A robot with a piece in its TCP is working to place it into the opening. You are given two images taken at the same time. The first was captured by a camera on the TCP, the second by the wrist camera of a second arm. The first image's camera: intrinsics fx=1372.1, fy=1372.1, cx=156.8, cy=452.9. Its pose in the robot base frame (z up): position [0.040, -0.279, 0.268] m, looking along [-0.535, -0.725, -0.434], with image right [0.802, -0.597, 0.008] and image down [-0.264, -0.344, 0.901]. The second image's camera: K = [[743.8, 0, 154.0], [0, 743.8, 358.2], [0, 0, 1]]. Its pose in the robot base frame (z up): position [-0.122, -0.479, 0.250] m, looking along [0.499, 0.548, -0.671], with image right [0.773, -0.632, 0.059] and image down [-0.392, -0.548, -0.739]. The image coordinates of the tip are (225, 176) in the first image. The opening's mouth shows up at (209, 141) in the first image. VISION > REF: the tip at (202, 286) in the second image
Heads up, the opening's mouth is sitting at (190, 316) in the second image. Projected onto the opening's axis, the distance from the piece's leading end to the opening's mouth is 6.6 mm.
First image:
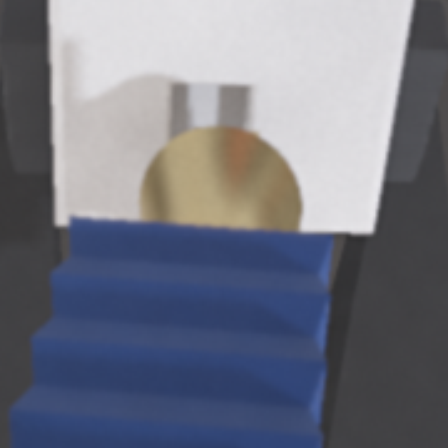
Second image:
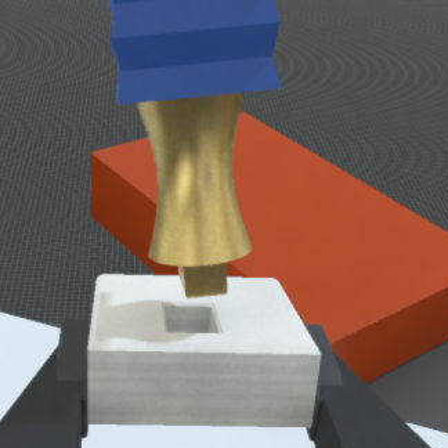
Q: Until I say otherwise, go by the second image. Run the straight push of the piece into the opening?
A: No. Swing the piece's rear end 7° right, pivoting on its tip. Shift the piece 2.0 mm left. Then guide it straight in.
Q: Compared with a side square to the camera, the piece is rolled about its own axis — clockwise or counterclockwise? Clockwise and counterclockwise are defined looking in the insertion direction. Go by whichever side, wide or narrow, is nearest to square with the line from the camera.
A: Counterclockwise
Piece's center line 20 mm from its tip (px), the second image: (195, 184)
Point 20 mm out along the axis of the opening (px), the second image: (196, 218)
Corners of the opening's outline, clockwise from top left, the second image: (164, 302), (211, 304), (219, 332), (167, 331)
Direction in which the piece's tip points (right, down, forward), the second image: [0.09, 0.92, 0.37]
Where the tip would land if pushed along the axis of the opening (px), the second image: (200, 318)
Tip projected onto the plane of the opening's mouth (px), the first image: (223, 146)
